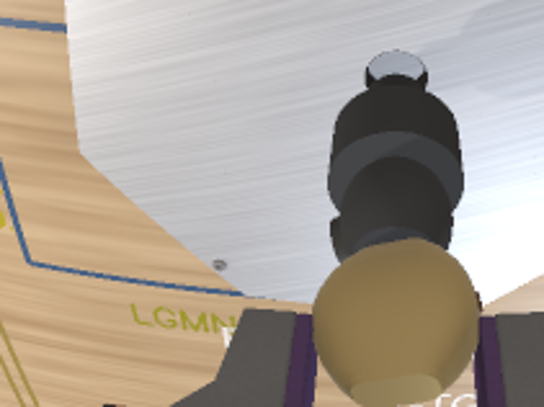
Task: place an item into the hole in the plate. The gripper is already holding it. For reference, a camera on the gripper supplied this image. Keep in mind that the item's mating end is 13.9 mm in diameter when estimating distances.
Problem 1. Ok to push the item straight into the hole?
Yes. It's lined up and straight, so slide it straight in.
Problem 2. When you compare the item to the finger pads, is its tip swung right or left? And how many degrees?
Left, 0.4°
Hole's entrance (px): (396, 78)
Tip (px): (396, 98)
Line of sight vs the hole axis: 31.4°
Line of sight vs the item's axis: 32.9°
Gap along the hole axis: 9 mm
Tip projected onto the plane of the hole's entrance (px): (396, 78)
